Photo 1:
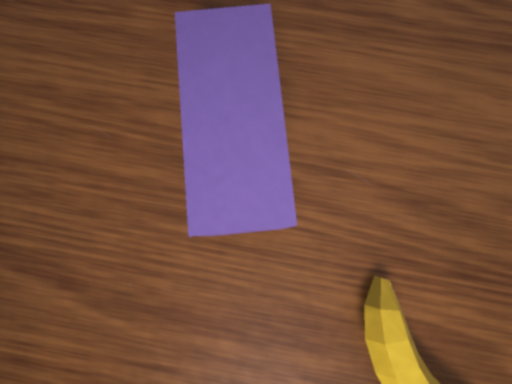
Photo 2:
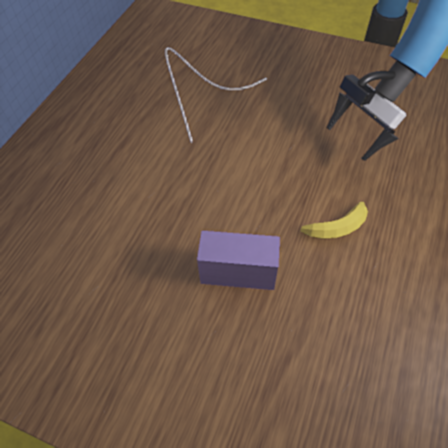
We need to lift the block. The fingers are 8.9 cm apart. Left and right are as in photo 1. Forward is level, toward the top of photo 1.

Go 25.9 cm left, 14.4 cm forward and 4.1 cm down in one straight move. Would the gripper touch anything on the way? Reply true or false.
true
